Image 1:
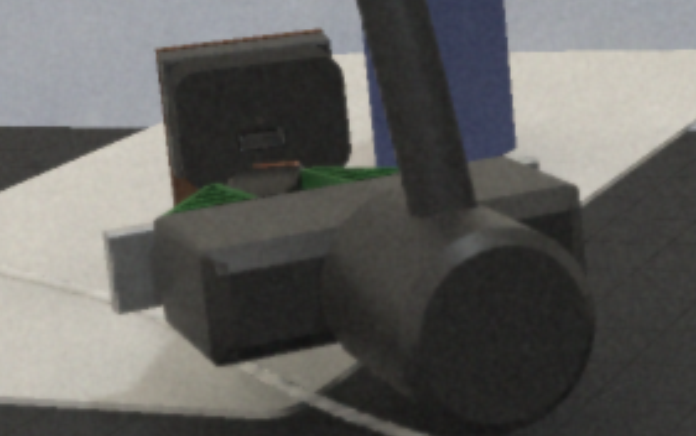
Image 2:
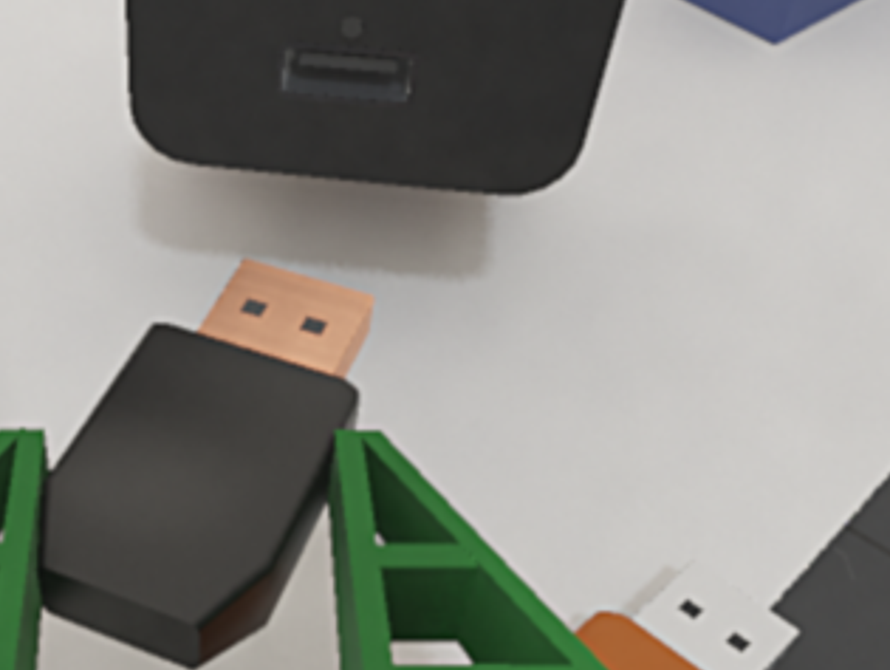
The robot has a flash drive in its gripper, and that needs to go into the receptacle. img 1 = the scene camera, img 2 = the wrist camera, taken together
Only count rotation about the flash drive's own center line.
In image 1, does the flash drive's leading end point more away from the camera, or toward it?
Away
